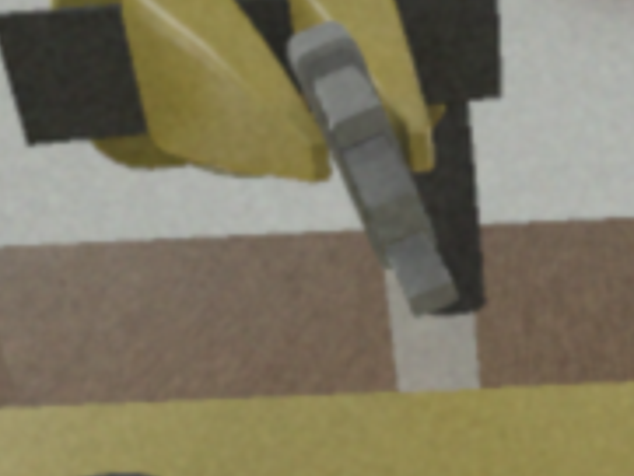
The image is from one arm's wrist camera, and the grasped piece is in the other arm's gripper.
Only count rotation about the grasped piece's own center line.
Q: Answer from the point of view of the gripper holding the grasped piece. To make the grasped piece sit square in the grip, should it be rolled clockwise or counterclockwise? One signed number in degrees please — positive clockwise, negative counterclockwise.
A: -17
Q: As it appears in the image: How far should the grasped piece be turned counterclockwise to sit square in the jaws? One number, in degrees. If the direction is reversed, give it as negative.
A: -17
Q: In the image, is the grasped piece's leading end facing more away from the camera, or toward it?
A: toward
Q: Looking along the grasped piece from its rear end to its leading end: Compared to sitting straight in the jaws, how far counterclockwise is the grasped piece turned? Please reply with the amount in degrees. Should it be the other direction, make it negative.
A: -17
